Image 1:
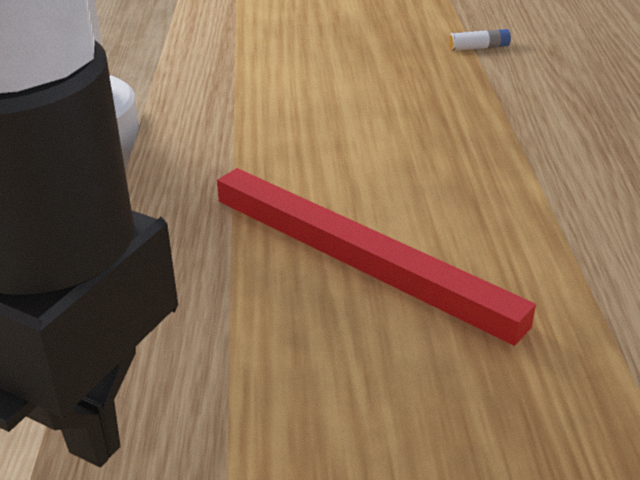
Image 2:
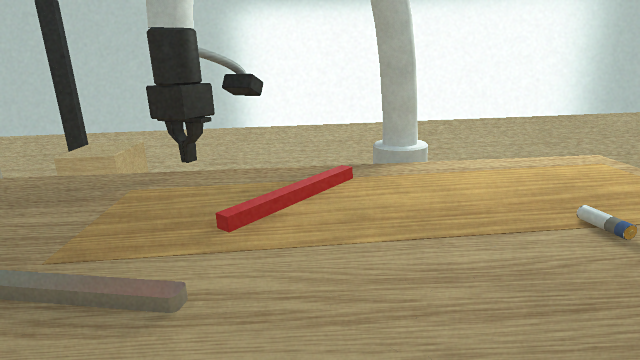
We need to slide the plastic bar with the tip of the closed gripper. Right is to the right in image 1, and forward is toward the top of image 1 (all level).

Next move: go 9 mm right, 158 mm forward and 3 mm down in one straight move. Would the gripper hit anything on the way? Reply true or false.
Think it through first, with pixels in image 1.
Path of the gripper's tip: (94, 448) to (167, 235)
Height above the table: 23 mm to 20 mm
Nothing is in the way.
Answer: false
